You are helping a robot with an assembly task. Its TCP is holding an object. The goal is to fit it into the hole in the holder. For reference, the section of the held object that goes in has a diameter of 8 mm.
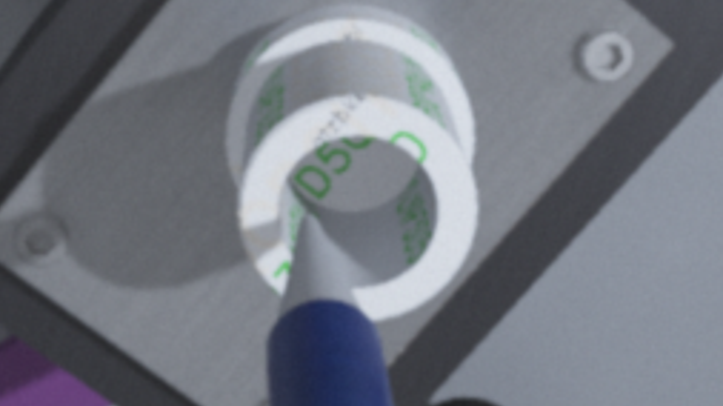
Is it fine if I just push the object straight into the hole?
No. Swing the object's back end 2° left and 6° toward the camera, pivoting on its leading end. Move the object 4.6 mm right. Then slide it straight in.
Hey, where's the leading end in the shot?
(308, 222)
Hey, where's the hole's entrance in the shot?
(358, 212)
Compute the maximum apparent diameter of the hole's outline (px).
162 px
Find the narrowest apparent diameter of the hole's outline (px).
153 px
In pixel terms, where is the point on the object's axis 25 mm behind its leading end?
(324, 357)
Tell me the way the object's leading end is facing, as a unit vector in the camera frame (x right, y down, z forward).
[-0.11, -0.42, 0.90]
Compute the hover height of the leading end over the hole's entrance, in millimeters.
1.6 mm
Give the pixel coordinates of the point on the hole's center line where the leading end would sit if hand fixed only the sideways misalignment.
(358, 218)
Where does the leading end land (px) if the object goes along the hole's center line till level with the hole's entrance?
(308, 216)
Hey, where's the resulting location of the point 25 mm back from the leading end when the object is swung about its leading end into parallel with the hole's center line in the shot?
(309, 326)
